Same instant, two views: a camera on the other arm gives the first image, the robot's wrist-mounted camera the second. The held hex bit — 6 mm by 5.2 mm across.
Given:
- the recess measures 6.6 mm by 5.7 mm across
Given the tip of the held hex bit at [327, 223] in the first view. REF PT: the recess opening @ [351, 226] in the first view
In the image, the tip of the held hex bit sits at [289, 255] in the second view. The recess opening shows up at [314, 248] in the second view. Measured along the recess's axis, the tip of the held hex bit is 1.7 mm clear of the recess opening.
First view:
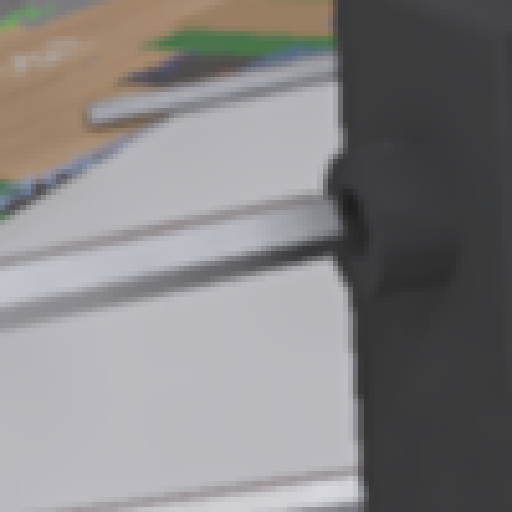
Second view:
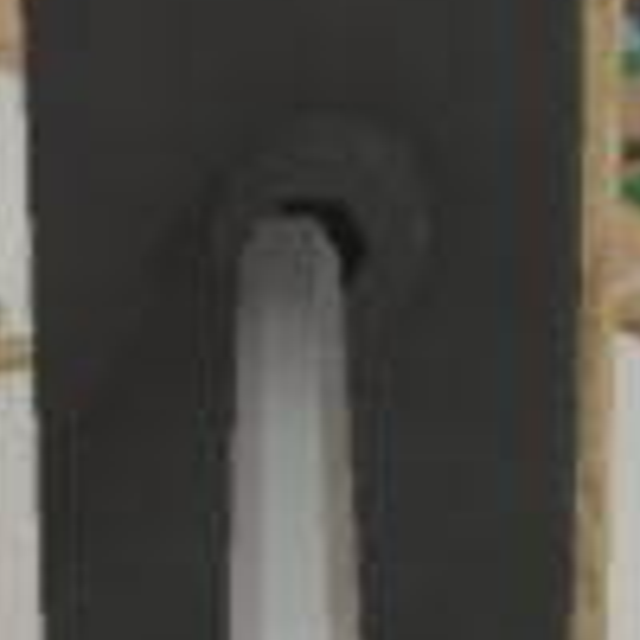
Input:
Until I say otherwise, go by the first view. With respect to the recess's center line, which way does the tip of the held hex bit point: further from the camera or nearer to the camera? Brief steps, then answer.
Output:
Tip at [327, 223]
20 mm back along its center line: [121, 268]
If it were straight, that would be at [107, 261]
The difference has a component of 10.0 px nearer to the camera
At about 3.61 px/mm, that's 10.0 / 3.61 = 2.8 mm
Its back end leans asin(2.8 / 20) = 8° that way, so its tip points further from the camera
Answer: Further
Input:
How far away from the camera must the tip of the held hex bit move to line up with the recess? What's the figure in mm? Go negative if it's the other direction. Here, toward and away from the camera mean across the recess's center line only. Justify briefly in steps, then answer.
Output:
The first view: tip at [327, 223], recess at [351, 226]
The second view: tip at [289, 255], recess at [314, 248]
Let g be the gap along the axis, d the offset away from the first view's camera, and s the offset downward in the first view
s ≈ -0.5 mm
In the first view it looks 2.1 mm out along the axis: 0.93 g + 0.37 d = 2.1
In the second view it looks -1.3 mm across the axis (right is positive): -0.81 d + 0.59 s = -1.3
Solving: g = 1.8 mm, d = 1.2 mm
Answer: -1.2
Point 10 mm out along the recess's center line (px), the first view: [243, 244]
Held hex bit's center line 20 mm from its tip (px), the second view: [291, 384]
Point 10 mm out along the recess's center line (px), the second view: [291, 309]
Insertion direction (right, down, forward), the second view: [0.13, -0.29, 0.95]
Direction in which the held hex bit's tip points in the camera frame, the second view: [-0.02, -0.29, 0.96]
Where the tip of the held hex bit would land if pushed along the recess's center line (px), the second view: [293, 245]
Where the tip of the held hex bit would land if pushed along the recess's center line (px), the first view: [345, 220]
